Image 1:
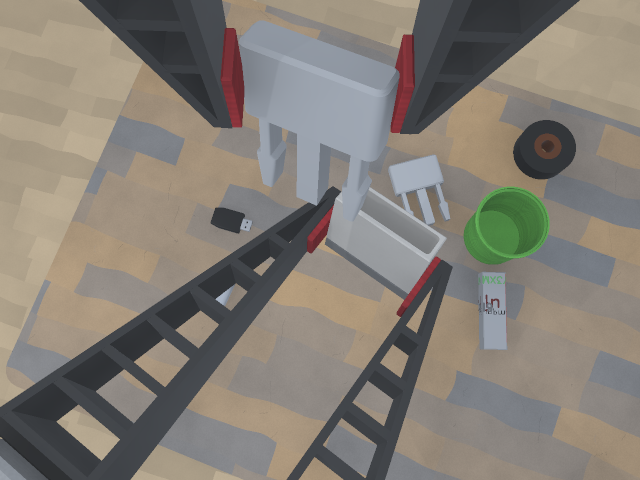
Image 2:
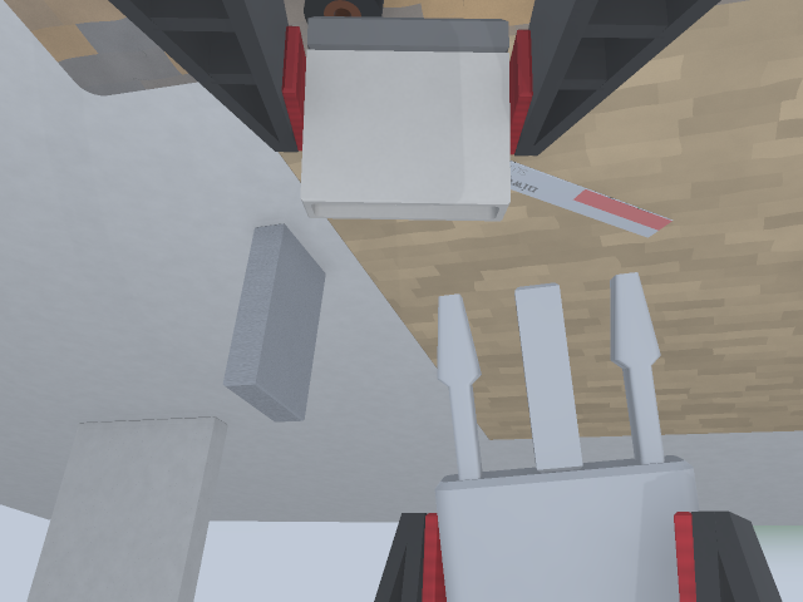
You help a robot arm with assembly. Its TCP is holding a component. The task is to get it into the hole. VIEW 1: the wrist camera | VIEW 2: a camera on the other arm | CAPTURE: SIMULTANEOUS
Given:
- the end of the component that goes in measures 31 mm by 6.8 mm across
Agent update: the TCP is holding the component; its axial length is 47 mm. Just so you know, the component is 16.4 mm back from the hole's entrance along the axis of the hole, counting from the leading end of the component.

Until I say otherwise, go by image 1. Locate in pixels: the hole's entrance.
(391,217)

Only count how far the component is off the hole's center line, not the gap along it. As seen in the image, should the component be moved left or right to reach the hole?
Right

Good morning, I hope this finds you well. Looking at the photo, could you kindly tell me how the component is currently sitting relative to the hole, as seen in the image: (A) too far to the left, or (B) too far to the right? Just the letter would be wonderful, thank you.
A

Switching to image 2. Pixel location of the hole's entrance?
(405,211)

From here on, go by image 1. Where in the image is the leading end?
(312,193)

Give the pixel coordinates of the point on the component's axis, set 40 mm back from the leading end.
(317,81)

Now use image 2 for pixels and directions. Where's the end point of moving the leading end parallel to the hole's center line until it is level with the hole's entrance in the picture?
(534,179)

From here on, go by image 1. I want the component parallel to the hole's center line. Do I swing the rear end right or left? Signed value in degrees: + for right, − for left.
5.2

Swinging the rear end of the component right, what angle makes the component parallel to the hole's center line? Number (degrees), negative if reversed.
5.2

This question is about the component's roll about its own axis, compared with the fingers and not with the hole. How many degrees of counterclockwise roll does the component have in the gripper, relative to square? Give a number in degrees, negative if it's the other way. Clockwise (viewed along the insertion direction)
-25.8

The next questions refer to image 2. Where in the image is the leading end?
(535,287)

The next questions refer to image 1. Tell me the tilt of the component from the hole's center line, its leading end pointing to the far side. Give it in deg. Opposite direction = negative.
-6.1

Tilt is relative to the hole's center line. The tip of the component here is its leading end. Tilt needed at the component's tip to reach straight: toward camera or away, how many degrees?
Away, 6.1°

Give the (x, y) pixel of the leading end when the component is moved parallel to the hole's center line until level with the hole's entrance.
(307,221)

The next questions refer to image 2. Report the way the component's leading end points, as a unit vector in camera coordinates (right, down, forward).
[-0.10, -0.99, 0.11]

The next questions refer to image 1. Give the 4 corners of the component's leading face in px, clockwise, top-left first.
(274,166), (363,204), (352,222), (262,183)

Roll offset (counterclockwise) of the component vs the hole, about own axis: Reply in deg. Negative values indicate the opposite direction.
8.7

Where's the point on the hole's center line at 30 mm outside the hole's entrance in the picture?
(414,162)

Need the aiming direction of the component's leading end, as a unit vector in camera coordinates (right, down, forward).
[-0.04, 0.55, 0.83]

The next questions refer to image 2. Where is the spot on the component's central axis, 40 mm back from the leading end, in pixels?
(571,571)

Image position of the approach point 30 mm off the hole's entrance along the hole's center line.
(402,387)

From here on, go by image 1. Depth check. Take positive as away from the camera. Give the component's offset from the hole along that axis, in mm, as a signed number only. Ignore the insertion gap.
-9.6

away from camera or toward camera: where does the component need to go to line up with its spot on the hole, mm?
away from camera, 9.6 mm

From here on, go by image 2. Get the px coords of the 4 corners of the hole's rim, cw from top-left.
(310,203), (500,206), (495,219), (315,216)

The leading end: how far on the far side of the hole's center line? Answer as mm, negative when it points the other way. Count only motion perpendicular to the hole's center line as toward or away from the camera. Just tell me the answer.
-15.6
